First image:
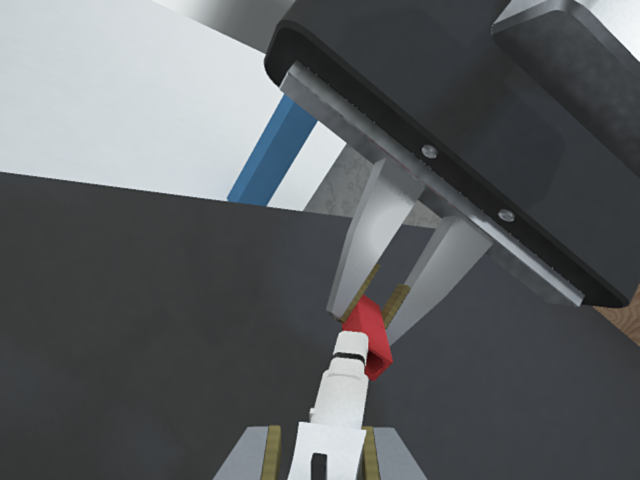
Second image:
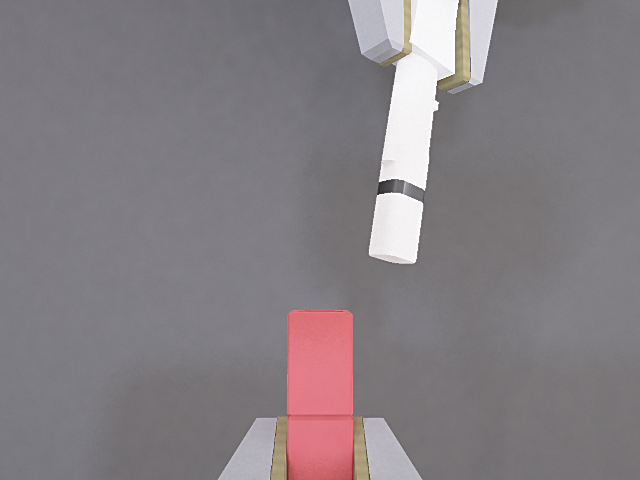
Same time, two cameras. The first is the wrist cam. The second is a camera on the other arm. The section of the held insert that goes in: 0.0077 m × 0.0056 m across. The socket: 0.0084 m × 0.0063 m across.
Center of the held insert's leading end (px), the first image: (353, 341)
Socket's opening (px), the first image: (368, 362)
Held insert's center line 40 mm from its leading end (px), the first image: (328, 459)
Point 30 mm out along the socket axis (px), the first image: (381, 443)
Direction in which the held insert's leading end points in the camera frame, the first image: [0.17, -0.30, 0.94]
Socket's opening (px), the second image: (319, 311)
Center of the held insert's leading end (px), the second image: (392, 259)
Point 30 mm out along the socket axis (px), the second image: (319, 149)
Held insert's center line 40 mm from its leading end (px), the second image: (421, 44)
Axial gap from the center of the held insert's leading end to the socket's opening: 9.0 mm
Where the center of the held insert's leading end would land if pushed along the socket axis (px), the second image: (392, 313)
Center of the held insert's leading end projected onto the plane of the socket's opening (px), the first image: (351, 322)
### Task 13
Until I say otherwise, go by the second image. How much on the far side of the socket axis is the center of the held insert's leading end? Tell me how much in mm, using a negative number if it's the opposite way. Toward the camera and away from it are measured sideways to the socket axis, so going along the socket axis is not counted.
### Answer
-5.9
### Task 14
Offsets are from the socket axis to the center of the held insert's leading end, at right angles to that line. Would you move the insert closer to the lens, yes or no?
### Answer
No
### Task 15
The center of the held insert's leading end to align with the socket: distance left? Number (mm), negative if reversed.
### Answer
12.6
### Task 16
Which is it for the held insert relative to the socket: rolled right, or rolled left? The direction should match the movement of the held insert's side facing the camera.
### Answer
Right
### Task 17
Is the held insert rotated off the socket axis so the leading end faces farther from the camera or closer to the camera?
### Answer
Closer
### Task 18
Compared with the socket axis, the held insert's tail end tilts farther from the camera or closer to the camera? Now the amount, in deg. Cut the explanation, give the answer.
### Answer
Farther, 4.7°
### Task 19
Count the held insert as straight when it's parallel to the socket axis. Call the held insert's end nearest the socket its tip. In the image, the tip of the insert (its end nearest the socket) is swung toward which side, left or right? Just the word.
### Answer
left
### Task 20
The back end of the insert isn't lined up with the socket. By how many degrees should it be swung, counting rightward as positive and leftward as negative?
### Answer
-8.9°
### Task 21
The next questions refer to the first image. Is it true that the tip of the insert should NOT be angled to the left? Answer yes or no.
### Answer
no
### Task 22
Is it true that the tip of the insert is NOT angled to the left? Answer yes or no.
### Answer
yes
